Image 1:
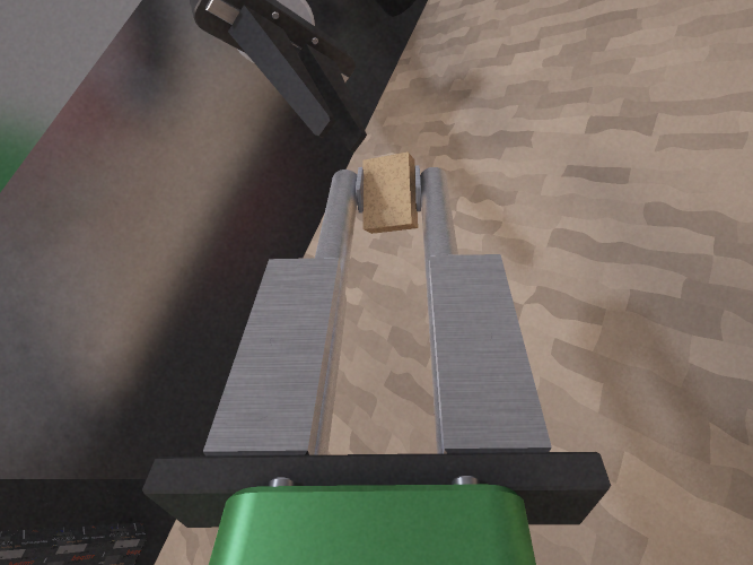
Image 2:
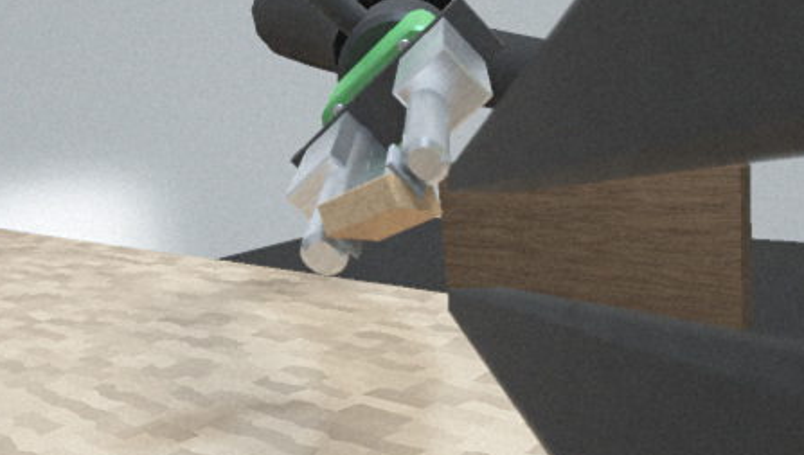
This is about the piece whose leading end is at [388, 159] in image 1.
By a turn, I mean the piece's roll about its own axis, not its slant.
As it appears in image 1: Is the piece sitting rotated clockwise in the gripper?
no

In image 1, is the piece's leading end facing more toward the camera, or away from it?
away
